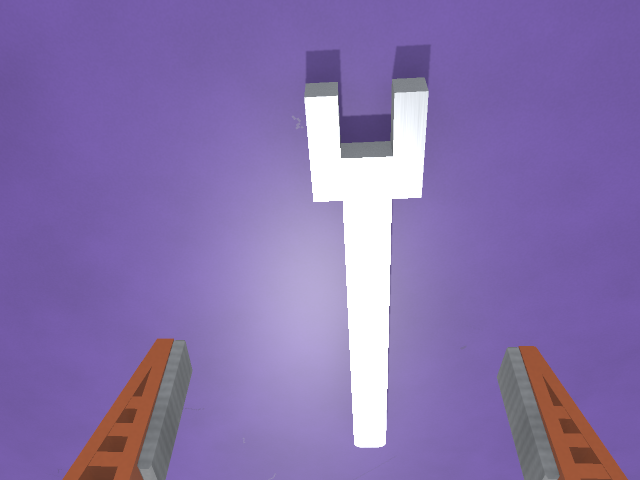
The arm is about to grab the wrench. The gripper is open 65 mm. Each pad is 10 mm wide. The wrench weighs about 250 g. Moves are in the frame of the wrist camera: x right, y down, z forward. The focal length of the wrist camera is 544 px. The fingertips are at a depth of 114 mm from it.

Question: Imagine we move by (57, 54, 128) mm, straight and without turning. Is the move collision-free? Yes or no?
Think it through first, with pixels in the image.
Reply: Path of the gripper's tip: (344, 357) to (458, 416)
Height above the table: 82 mm to 17 mm
Nothing is in the way.
Answer: Yes
